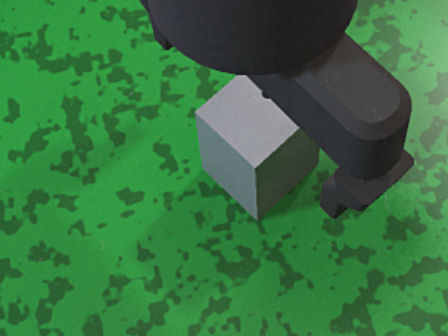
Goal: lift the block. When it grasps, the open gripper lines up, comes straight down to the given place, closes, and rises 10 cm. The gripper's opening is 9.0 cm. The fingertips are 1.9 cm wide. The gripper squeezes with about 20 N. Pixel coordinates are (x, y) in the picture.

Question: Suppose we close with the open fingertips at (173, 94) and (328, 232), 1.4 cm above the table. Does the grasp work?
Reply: Yes
